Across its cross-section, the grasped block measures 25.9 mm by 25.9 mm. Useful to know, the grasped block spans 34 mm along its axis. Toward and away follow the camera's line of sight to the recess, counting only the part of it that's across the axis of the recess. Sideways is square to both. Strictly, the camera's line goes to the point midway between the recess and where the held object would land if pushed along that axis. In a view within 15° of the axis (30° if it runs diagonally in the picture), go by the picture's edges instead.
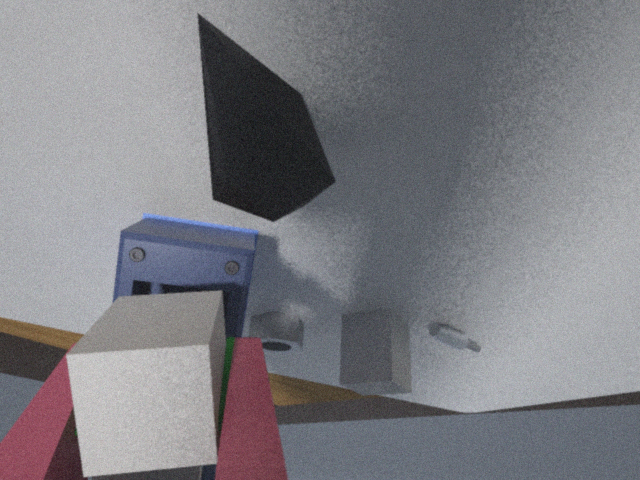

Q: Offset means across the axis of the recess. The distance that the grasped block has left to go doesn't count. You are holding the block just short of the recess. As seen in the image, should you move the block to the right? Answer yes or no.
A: No
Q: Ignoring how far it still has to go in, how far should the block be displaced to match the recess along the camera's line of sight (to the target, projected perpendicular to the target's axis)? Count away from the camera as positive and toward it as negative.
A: +1.6 mm
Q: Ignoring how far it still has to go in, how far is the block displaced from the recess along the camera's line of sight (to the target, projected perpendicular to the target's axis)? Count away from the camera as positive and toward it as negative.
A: -1.6 mm
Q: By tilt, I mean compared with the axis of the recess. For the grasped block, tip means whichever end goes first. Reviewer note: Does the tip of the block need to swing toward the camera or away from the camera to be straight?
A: The tip needs to swing 2.2° away from the camera.
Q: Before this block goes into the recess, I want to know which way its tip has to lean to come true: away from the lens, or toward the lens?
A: Away from the lens
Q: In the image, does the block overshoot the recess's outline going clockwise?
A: No.
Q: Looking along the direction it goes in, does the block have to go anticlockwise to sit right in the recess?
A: No
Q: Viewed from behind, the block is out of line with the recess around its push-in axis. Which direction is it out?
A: Counterclockwise
